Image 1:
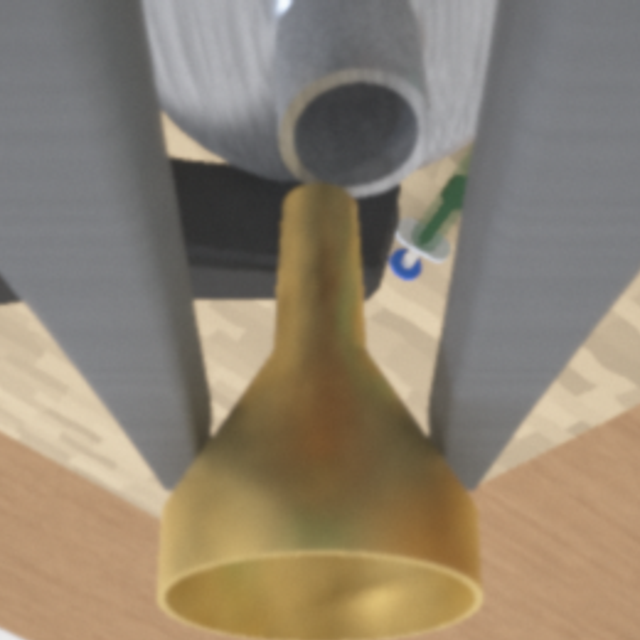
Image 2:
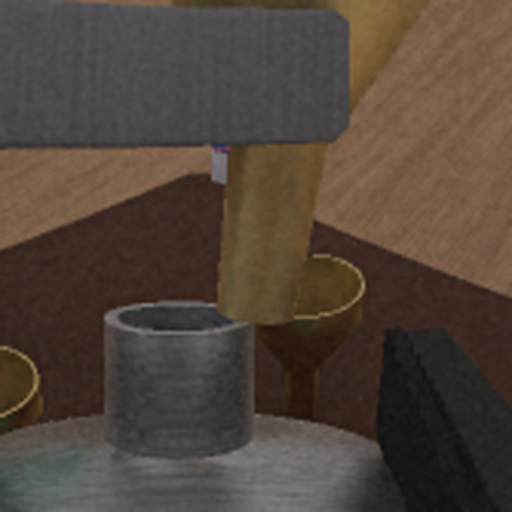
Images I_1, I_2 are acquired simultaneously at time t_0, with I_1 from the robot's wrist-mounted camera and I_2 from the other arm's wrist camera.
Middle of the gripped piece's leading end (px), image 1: (320, 208)
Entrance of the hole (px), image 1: (355, 137)
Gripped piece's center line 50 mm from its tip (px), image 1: (320, 566)
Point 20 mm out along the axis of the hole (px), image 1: (367, 261)
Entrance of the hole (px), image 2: (179, 317)
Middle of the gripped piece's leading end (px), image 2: (255, 312)
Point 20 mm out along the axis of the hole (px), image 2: (179, 167)
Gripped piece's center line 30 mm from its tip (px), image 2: (285, 78)
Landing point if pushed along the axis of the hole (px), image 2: (255, 325)
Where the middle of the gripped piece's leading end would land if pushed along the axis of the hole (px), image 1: (319, 198)
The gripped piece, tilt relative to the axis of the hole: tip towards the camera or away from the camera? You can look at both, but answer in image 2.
Away
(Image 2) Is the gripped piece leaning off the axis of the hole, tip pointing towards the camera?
No
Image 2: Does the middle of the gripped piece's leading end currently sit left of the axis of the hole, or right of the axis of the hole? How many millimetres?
Right, 9.5 mm
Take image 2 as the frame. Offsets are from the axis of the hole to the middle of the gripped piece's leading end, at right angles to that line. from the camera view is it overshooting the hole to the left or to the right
to the right
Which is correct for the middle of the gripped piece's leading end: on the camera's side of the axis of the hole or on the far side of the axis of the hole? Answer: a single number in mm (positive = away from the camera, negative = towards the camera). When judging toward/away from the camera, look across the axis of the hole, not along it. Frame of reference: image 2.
-5.0
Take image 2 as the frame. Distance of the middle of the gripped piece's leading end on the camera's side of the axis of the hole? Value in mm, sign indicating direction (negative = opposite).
5.0
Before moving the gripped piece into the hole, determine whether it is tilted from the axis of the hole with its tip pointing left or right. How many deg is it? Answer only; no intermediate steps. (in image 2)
Left, 7°
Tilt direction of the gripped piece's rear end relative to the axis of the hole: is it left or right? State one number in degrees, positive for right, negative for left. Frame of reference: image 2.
7
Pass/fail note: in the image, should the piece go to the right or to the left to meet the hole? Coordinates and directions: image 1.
To the right
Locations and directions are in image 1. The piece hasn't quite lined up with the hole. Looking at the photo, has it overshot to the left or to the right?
It has overshot to the left.
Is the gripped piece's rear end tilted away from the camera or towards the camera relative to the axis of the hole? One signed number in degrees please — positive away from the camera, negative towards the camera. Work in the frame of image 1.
7
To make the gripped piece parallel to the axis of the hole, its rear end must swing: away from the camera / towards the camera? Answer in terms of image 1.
Towards
